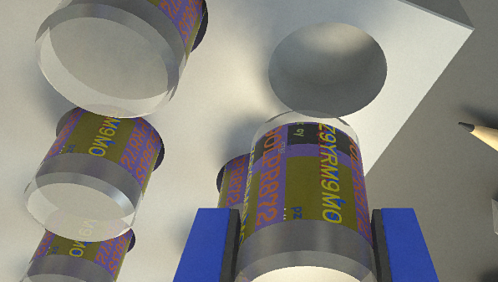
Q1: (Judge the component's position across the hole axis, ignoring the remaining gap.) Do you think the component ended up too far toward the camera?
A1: No
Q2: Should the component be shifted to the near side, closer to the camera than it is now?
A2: Yes
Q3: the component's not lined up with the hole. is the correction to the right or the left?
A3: to the right
